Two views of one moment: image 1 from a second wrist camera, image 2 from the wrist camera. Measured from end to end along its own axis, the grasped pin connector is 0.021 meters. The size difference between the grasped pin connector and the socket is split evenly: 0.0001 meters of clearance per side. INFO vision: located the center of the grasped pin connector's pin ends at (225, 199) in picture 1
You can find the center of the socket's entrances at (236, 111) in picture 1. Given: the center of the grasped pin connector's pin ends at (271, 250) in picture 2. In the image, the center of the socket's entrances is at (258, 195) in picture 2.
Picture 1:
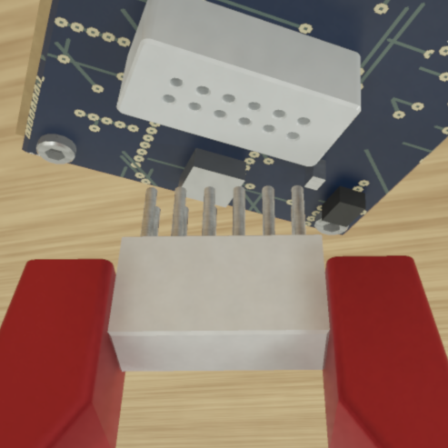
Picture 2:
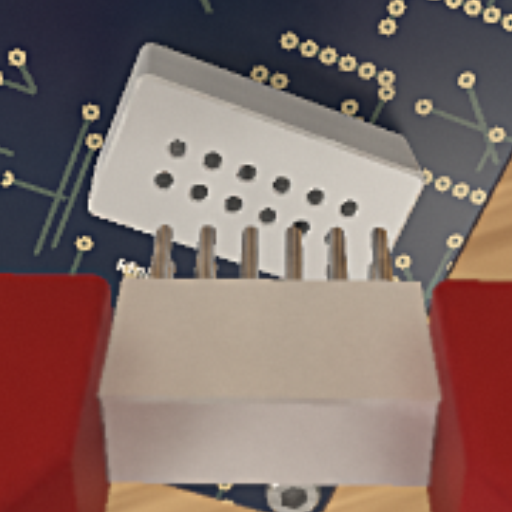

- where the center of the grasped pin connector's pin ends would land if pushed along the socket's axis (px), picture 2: (262, 183)
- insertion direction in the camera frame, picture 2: [-0.07, -0.36, 0.93]
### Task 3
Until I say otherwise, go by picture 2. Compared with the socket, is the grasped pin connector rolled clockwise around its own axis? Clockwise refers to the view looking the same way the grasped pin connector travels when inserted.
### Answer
no
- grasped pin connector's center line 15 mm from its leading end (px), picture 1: (221, 304)
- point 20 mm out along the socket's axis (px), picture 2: (272, 308)
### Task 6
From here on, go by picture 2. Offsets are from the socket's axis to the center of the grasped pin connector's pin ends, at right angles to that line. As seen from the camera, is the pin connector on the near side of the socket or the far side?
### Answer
near
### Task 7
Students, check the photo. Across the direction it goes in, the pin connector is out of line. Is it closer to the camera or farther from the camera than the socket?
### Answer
Closer
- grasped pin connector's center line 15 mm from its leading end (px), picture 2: (270, 380)
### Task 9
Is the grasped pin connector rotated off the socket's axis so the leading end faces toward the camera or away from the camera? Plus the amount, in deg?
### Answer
toward, 8°
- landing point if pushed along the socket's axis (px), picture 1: (233, 116)
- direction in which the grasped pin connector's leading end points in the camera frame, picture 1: [0.00, -0.75, 0.66]
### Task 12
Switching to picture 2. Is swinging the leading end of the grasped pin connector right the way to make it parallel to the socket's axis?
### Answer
no
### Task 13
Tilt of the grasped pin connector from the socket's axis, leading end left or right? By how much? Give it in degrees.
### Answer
right, 5°
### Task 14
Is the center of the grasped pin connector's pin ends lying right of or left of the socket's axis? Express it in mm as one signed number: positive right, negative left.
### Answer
0.6
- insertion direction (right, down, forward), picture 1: [0.07, -0.84, 0.54]
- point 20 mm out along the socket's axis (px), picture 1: (222, 246)
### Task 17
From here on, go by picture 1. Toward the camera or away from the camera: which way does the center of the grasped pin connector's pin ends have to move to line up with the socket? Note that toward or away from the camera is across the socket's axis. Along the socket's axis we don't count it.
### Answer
toward
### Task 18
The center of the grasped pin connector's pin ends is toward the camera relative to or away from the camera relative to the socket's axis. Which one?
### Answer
away
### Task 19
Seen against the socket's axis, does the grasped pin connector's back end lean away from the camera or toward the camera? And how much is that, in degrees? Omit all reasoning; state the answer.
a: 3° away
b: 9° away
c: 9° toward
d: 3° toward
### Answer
c
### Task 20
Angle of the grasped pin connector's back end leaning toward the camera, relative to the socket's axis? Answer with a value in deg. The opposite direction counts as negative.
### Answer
9
